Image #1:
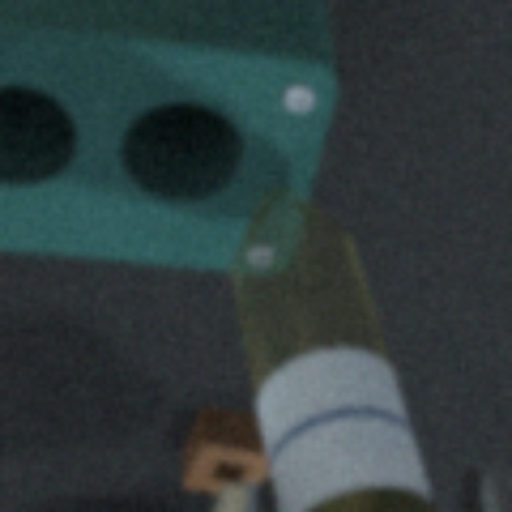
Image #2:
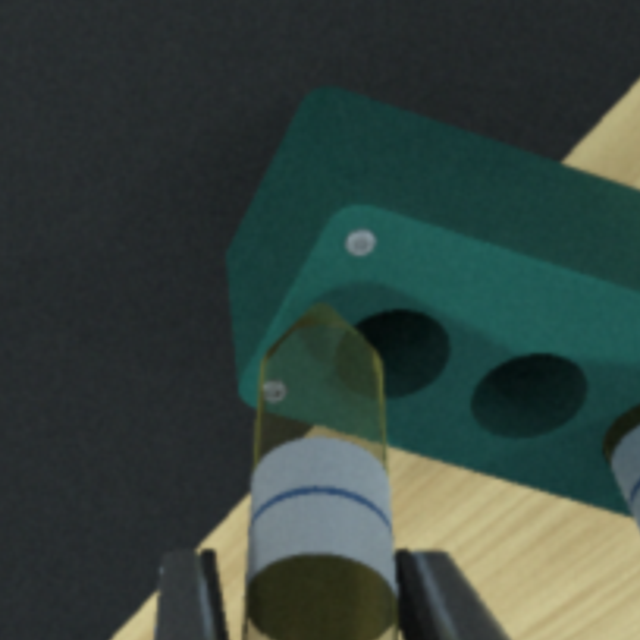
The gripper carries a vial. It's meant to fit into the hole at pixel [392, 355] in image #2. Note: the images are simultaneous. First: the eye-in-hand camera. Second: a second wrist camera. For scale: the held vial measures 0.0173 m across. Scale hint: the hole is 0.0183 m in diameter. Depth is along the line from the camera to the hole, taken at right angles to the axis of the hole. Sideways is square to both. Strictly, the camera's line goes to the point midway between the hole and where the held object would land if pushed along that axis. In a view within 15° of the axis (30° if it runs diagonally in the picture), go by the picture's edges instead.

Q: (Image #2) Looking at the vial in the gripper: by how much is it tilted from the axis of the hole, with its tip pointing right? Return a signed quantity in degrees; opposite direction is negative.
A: 6.0
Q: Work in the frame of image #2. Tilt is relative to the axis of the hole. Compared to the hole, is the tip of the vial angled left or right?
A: Right.
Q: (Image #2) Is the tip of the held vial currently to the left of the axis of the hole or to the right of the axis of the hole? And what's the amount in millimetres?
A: 9.3 mm left
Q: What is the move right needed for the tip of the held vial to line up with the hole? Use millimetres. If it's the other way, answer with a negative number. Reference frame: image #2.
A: 9.3
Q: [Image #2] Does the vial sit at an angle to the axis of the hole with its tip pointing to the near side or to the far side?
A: far side
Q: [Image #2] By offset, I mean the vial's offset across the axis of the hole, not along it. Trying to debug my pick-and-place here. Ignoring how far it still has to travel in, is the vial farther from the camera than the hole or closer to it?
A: Closer
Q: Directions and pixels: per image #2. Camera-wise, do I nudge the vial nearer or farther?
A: farther
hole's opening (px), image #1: (182, 153)
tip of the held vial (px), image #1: (277, 196)
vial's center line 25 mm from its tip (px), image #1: (305, 311)
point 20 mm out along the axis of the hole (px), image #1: (177, 241)
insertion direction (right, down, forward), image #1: [-0.08, -0.78, 0.62]
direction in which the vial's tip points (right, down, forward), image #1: [-0.20, -0.77, 0.60]
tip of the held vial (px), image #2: (320, 314)
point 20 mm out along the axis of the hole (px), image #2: (413, 437)
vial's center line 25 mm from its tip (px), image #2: (320, 415)
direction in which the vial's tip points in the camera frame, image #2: [0.19, -0.63, 0.75]
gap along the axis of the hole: 1.9 mm
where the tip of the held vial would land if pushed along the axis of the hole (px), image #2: (318, 307)
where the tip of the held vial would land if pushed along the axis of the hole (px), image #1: (276, 189)
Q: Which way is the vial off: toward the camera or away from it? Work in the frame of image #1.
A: Away from the camera, 6.9 mm.
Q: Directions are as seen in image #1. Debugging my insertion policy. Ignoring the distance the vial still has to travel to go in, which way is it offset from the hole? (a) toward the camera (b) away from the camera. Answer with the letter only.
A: b
